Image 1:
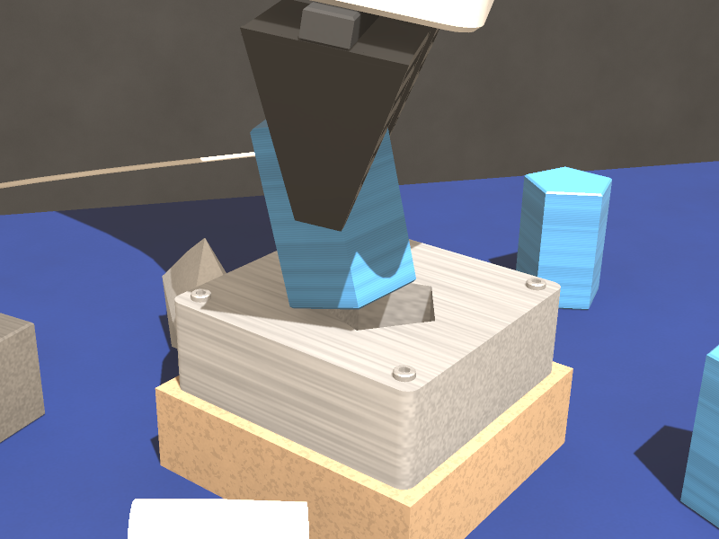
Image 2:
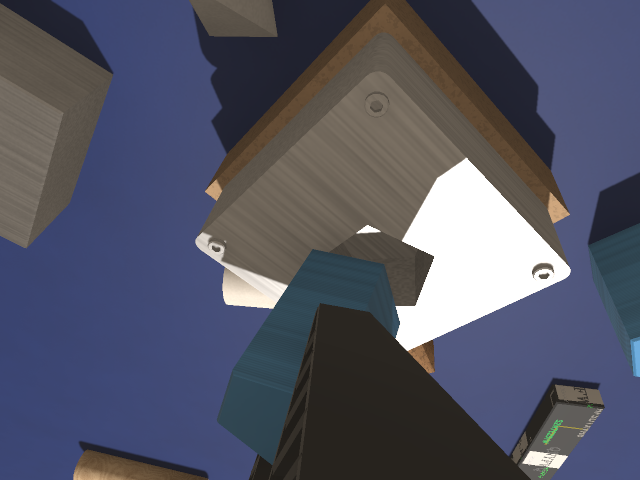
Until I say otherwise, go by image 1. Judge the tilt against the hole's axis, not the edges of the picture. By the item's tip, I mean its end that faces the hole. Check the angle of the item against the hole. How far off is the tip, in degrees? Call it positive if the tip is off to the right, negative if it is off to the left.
+12°
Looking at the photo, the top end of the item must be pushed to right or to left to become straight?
right
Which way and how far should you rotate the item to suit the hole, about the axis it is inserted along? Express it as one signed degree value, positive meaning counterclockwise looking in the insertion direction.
-26°
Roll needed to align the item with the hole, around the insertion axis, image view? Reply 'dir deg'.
cw 26
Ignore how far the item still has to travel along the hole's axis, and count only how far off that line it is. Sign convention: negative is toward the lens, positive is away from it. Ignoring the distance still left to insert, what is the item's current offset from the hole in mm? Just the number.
-5
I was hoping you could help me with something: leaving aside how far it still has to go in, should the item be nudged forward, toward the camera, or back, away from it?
back
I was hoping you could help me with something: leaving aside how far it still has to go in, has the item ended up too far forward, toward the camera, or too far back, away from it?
forward
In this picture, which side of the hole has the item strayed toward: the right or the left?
It has strayed toward the left.
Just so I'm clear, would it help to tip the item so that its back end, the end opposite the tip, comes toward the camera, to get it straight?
Yes
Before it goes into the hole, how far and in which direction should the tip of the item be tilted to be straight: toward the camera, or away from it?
6° away from the camera
